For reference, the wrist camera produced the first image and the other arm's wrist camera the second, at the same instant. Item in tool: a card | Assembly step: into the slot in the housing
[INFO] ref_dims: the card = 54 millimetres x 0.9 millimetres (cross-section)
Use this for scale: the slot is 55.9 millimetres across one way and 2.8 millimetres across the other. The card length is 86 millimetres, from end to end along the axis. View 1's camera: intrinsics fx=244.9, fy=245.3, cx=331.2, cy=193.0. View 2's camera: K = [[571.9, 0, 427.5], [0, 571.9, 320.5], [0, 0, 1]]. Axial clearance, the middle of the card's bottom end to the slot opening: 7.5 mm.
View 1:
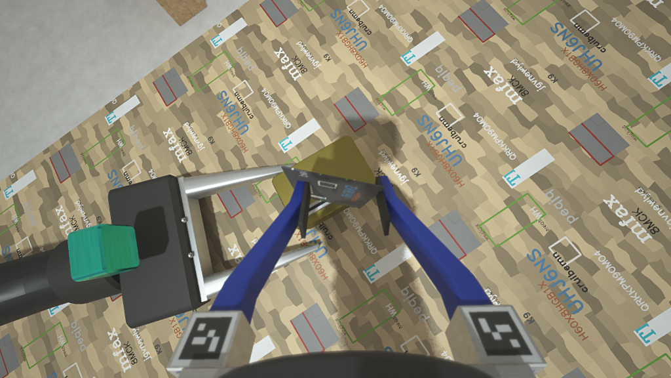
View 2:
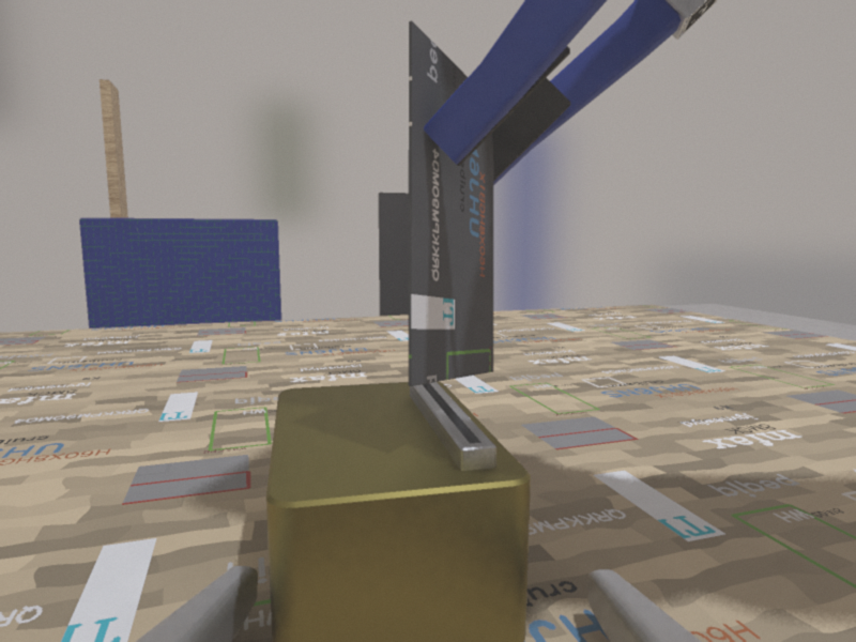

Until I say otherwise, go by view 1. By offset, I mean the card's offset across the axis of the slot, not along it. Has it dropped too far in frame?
Yes

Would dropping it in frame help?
No

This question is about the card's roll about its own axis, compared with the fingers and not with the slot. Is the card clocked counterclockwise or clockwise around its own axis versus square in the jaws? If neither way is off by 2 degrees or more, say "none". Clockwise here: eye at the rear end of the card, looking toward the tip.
Clockwise

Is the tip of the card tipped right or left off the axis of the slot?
Left

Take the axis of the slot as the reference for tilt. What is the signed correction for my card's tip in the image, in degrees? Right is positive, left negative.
9.5°

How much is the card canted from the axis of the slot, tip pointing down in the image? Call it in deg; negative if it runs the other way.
2.8

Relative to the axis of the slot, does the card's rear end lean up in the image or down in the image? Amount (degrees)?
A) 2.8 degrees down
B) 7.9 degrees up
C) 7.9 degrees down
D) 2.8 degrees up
D

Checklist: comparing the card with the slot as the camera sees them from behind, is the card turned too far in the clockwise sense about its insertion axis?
Yes
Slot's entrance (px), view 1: x=327, y=199
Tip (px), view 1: x=328, y=202
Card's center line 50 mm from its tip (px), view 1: x=330, y=190
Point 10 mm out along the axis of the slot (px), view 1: x=325, y=198
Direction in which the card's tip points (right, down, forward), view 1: [-0.04, 0.18, 0.98]
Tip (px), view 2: x=457, y=378
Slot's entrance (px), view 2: x=445, y=406
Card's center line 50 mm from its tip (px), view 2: x=457, y=196
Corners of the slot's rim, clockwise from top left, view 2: x=419, y=381, x=427, y=380, x=481, y=442, x=469, y=443
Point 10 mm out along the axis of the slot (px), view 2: x=445, y=371
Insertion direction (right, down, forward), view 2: [0.00, 0.99, 0.15]
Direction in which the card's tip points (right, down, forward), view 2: [0.00, 1.00, -0.02]
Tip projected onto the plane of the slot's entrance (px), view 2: x=457, y=404
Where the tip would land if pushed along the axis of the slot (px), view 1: x=330, y=202
